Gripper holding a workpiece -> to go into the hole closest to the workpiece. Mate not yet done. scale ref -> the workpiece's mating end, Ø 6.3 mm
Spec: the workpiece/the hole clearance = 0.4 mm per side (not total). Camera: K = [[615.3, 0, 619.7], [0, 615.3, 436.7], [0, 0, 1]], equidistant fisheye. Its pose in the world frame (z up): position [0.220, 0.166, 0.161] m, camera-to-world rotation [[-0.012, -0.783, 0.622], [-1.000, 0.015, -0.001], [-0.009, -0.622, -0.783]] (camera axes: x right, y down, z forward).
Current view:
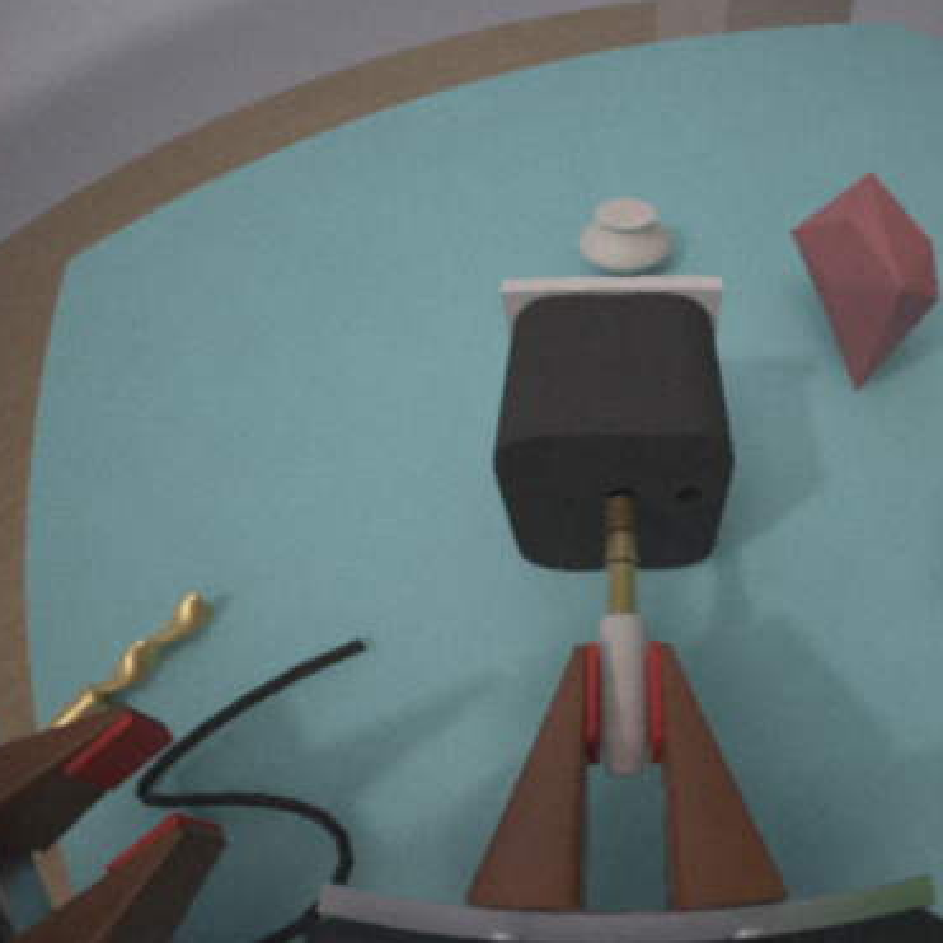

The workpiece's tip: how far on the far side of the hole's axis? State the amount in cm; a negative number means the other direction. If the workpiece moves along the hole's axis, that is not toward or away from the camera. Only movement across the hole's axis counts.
-0.1
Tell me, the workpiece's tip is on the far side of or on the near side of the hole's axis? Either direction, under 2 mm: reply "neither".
neither
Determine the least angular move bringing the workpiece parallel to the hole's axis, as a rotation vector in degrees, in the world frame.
[0, 0, 0]
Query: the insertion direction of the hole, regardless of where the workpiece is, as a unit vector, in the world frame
[1.00, 0.00, 0.00]
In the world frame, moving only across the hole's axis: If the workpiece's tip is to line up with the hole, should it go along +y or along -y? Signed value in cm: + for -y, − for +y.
0.0
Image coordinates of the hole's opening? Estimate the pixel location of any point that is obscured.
(622, 496)
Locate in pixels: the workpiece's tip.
(620, 500)
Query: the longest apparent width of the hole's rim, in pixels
30 px
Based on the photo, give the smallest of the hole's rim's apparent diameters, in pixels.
16 px
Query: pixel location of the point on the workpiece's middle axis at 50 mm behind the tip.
(623, 716)
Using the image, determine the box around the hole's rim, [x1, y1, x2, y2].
[607, 487, 637, 504]
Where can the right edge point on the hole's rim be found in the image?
(637, 496)
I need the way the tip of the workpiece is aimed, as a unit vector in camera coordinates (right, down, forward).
[-0.01, -0.78, 0.62]
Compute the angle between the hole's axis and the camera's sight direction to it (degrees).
57°
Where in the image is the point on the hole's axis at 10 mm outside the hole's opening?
(623, 533)
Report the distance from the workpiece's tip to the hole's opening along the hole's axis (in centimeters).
0.2 cm
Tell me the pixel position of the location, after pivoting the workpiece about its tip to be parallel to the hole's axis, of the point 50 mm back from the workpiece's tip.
(623, 716)
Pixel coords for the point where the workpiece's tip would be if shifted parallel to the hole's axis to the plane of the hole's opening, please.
(620, 494)
